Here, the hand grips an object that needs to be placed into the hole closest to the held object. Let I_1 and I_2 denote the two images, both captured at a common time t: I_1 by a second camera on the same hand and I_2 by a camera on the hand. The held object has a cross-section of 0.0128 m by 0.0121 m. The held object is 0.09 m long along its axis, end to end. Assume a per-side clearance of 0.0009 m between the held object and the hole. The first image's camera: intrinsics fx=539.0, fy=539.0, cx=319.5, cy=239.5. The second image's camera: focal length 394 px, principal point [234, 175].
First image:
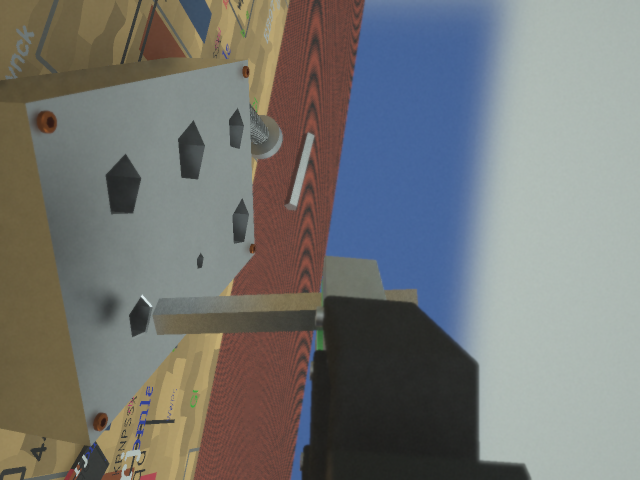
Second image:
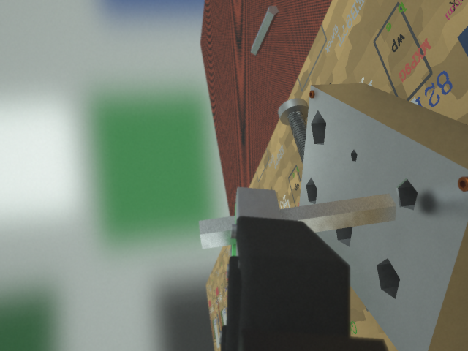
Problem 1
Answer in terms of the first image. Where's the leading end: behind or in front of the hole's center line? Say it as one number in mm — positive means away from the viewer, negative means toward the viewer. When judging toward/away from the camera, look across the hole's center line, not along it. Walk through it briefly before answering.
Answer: The first image: leading end at [160, 317], hole at [140, 317]
The second image: leading end at [390, 207], hole at [406, 195]
Let g be the gap along the axis, d the offset away from the first image's camera, and s the offset downward in the first image
s ≈ -1.2 mm
In the first image it looks 6.5 mm out along the axis: 0.88 g + 0.48 d = 6.5
In the second image it looks 4.7 mm across the axis (down is positive): -0.91 d - 0.42 s = 4.7
Solving: g = 9.9 mm, d = -4.6 mm
=> -4.6
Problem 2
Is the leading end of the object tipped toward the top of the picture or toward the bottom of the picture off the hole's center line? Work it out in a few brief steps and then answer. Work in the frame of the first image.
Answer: Leading end at [160, 317]
50 mm back along its center line: [299, 312]
If it were straight, that would be at [297, 336]
The difference has a component of 23.6 px toward the top of the picture
At about 2.99 px/mm, that's 23.6 / 2.99 = 7.9 mm
Its rear end leans asin(7.9 / 50) = 9° that way, so its leading end points toward the bottom of the picture
=> Down
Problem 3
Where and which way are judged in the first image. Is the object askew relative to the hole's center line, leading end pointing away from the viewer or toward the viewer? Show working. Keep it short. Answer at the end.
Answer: If it were straight, the object would be seen about 63° from end-on
It's seen about 65° from end-on
Its rear end leans 65 - 63 = 2° away from the viewer, so its leading end points toward the viewer
=> Toward
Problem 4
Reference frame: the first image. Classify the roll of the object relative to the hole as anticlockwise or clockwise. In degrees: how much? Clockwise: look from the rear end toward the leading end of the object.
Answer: 0°
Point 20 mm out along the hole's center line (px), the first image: [191, 324]
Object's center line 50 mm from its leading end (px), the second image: [285, 222]
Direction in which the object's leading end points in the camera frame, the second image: [0.99, -0.14, 0.06]
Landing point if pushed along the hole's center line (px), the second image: [409, 205]
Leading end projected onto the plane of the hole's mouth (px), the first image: [135, 313]
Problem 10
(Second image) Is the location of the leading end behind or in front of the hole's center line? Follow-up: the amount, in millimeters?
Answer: In front, 0.8 mm
